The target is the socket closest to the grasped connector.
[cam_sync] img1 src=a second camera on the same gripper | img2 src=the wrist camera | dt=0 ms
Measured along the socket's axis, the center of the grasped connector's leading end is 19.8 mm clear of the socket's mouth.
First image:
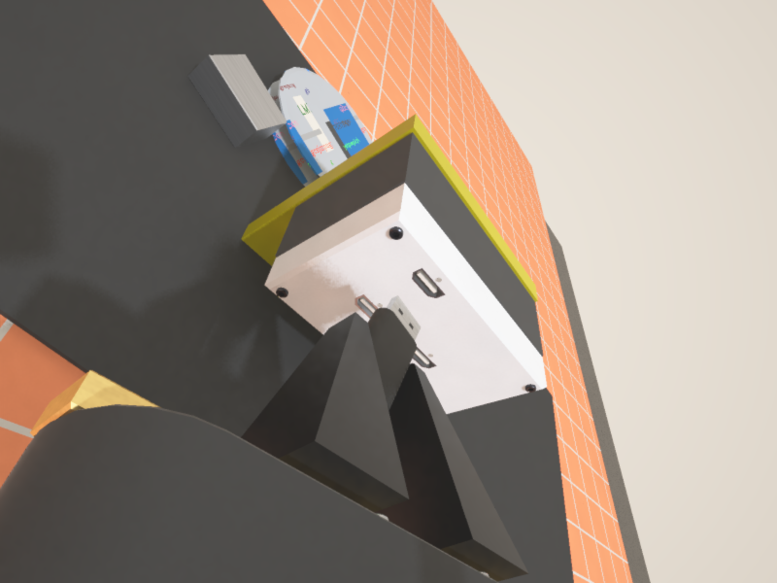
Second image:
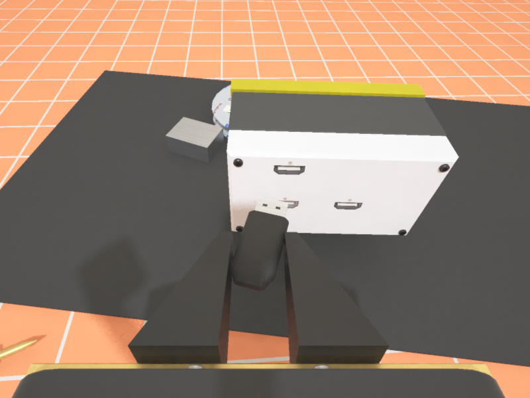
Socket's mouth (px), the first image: (426, 284)
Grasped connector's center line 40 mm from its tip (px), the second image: (249, 280)
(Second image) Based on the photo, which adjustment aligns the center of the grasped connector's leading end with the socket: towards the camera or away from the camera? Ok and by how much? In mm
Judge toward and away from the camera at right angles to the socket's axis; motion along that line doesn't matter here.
Towards, 1 mm
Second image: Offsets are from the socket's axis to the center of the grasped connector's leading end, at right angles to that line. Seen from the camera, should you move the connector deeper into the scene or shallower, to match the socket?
Shallower
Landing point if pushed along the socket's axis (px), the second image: (272, 172)
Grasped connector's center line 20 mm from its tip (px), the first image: (384, 352)
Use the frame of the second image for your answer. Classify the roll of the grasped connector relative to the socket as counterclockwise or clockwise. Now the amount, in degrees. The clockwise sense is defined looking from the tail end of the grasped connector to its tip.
Counterclockwise, 2°
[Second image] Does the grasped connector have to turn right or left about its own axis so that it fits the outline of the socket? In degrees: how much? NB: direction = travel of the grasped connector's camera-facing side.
Right, 2°
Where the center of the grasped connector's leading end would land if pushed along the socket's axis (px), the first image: (409, 272)
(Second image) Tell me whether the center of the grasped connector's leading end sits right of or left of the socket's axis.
Left
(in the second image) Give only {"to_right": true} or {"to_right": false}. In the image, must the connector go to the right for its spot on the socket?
{"to_right": true}
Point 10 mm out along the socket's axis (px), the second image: (290, 184)
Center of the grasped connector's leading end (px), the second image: (273, 202)
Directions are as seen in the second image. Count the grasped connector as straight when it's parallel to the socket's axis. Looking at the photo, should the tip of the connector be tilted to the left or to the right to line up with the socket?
To the left.
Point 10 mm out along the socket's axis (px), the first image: (425, 304)
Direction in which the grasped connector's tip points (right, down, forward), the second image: [0.27, -0.79, 0.56]
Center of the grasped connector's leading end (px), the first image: (404, 313)
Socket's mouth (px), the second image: (289, 170)
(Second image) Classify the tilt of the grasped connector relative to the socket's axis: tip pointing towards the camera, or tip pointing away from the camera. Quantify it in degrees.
Towards, 4°
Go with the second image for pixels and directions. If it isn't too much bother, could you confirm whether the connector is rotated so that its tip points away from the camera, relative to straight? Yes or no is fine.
No
